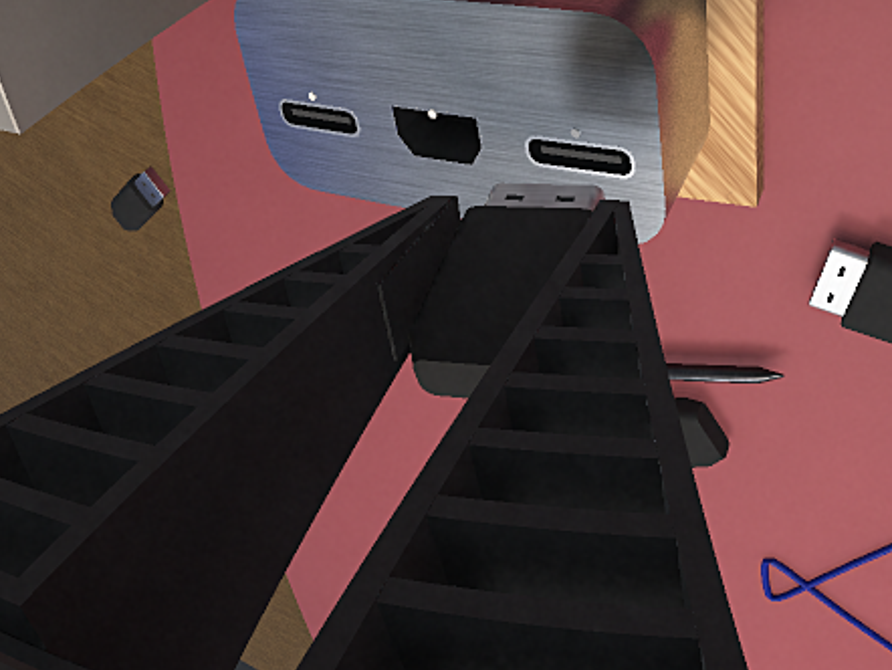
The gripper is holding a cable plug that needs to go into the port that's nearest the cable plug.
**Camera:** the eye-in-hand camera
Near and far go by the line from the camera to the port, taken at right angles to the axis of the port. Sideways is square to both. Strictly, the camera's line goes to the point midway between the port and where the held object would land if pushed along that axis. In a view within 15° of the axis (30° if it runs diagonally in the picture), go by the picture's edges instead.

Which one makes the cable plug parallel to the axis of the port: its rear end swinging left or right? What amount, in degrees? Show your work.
Tip at (548, 194)
30 mm back along its center line: (506, 305)
If it were straight, that would be at (478, 297)
The difference has a component of 27.5 px right
At about 6.09 px/mm, that's 27.5 / 6.09 = 4.5 mm
Its rear end leans asin(4.5 / 30) = 9° that way, so its tip points left
=> Left, 9 deg

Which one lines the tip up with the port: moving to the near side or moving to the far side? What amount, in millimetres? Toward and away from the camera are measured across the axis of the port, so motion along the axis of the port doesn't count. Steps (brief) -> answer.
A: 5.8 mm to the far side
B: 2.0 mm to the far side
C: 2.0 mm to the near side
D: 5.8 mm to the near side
Tip at (548, 194), port at (578, 156)
Gap along the axis ≈ 16.4 mm
Pushed straight in, it lands at (580, 148)
Its miss has a component of 7.4 px to the near side
Scale that way ≈ 3.72 px/mm
Offset = 7.4 / 3.72 = 2.0 mm
=> B

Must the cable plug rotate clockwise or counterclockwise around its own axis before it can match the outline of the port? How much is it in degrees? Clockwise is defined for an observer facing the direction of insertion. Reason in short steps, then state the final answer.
Across its tip, its midline runs from (493, 193) to (605, 196)
Matched to the port, that would run from (492, 192) to (605, 197)
So it's rolled about 2° counterclockwise
=> Clockwise, 2 deg
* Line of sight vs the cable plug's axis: 41 deg
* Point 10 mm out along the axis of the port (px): (559, 184)
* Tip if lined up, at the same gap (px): (547, 203)
